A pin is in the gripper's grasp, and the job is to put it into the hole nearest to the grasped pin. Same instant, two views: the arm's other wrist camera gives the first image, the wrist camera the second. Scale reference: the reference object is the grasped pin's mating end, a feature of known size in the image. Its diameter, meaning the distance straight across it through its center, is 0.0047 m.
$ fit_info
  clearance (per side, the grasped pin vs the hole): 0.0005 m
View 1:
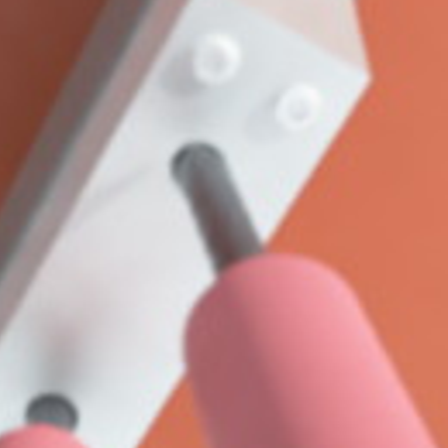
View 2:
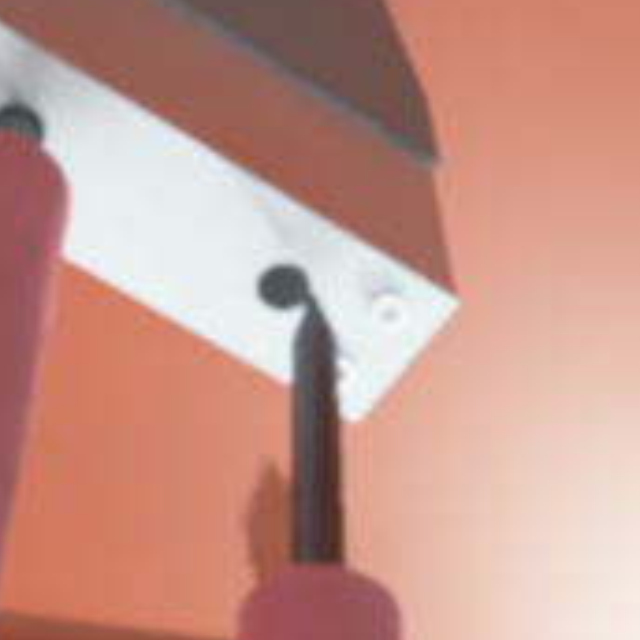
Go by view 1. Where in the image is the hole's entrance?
x=198, y=171
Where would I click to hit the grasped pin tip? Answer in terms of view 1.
x=192, y=147
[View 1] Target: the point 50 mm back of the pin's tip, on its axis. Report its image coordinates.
x=297, y=404
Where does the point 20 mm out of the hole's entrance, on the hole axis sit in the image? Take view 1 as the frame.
x=194, y=256
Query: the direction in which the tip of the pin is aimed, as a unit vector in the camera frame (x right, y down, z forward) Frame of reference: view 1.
[-0.15, -0.57, 0.81]
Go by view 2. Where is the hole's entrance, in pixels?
x=283, y=287
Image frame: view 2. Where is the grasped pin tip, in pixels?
x=313, y=294
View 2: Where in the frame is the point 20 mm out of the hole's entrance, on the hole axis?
x=286, y=402
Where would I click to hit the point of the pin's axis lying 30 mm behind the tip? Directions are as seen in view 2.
x=317, y=523
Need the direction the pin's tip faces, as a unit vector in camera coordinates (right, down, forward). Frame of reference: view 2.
[0.01, -0.61, 0.79]
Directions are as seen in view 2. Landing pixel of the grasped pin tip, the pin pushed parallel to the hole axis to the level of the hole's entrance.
x=313, y=285
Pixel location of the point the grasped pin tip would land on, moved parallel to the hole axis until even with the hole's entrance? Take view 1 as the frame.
x=192, y=140
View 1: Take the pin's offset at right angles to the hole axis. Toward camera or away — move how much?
2.9 mm away from the camera.
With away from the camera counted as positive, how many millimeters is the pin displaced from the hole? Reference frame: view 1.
-2.9 mm
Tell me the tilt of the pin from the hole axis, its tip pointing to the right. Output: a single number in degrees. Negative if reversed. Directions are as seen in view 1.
-9
